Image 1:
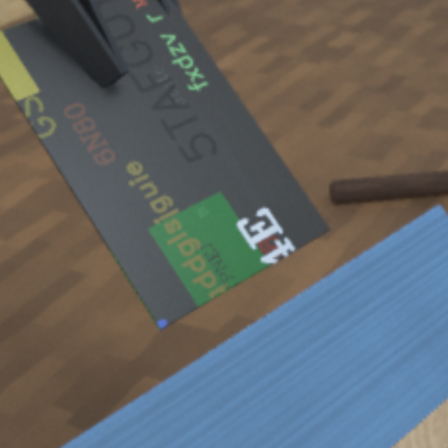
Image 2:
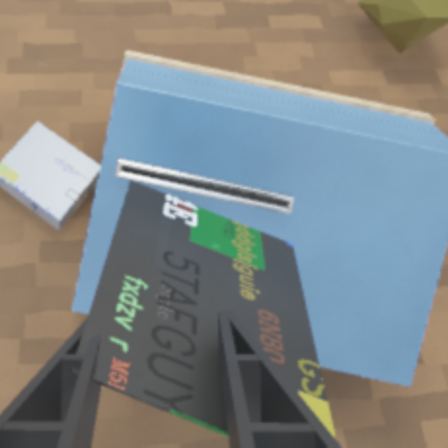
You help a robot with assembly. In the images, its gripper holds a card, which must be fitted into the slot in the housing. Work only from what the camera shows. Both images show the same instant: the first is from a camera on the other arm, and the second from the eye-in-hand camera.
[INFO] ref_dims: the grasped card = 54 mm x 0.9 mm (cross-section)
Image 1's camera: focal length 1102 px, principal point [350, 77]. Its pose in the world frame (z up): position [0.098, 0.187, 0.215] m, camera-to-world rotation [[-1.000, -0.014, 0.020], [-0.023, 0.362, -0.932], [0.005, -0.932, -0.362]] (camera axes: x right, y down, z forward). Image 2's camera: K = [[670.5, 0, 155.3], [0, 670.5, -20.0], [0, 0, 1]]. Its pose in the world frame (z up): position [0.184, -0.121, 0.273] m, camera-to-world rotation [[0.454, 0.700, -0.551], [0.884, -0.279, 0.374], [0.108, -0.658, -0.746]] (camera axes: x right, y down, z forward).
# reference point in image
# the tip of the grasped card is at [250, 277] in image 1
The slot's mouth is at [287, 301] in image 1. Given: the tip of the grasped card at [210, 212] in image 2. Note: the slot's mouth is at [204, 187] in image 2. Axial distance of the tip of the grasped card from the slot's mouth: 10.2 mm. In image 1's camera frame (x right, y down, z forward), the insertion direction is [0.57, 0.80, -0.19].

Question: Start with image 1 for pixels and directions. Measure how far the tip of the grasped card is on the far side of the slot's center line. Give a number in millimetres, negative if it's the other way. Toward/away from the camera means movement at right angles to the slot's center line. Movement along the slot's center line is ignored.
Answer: 1
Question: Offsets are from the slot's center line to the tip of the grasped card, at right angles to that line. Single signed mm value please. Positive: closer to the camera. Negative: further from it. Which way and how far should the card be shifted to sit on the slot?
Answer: 1
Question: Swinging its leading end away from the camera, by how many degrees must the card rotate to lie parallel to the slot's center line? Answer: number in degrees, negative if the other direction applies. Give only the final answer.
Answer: 2.5
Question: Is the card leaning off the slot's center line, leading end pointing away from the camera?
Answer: No
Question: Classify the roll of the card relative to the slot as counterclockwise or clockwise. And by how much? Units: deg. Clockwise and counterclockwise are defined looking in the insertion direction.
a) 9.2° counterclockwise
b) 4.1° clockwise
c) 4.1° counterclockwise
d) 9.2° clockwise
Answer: d
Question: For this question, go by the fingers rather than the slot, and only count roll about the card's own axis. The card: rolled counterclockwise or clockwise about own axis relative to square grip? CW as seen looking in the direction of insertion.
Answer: Clockwise
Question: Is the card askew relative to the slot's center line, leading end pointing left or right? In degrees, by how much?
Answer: Left, 0.2°
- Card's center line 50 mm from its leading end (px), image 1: [143, 115]
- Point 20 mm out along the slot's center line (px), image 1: [242, 234]
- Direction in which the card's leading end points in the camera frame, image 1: [0.57, 0.79, -0.23]
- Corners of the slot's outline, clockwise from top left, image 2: [122, 166], [288, 202], [286, 208], [120, 173]
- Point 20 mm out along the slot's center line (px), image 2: [205, 214]
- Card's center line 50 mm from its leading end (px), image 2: [208, 309]
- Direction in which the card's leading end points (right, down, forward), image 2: [0.09, -0.12, 0.99]
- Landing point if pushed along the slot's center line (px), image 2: [209, 198]
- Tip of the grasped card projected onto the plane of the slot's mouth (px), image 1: [273, 311]
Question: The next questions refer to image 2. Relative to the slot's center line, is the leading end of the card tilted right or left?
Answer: Right
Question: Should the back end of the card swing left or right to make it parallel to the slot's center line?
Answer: Right
